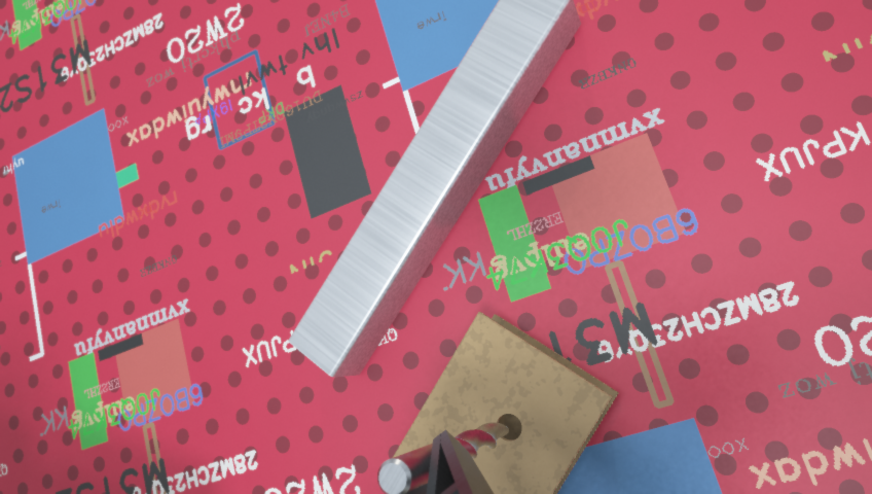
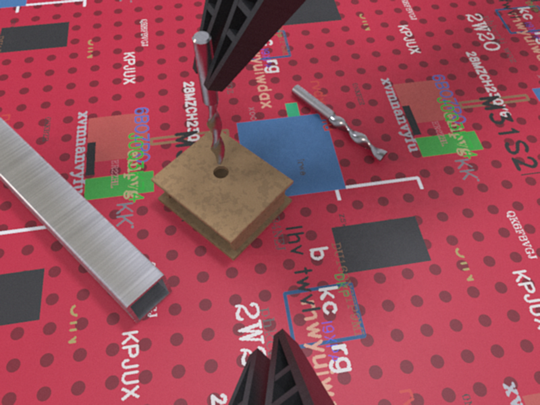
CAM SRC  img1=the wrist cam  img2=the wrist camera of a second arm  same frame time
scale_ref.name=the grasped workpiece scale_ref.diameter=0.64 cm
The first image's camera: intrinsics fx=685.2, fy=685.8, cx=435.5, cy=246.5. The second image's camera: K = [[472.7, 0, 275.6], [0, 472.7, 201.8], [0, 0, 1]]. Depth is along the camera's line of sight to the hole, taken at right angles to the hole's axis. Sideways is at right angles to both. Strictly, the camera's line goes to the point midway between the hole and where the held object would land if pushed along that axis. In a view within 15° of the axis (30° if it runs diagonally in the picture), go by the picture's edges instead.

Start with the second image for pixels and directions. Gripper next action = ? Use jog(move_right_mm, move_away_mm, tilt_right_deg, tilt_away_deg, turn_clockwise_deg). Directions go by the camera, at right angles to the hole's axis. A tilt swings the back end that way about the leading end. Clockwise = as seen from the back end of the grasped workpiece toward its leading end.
jog(-0.1, 0.3, 0, 0, 0)

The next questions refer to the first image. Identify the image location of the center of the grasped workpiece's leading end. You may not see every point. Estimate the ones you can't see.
(497, 432)

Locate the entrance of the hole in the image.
(508, 427)

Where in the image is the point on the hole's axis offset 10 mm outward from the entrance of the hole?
(499, 431)

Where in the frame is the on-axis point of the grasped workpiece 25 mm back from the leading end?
(468, 445)

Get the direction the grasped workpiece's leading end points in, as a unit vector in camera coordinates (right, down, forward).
[0.35, 0.13, 0.93]

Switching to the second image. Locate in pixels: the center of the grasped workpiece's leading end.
(219, 159)

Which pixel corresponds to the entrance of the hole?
(220, 172)

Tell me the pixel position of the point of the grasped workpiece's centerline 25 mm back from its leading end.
(213, 122)

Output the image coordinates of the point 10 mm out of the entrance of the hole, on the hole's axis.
(219, 159)

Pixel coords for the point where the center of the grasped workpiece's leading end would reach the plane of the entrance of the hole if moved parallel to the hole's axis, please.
(221, 172)

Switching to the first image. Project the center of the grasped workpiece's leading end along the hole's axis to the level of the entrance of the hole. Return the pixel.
(508, 427)
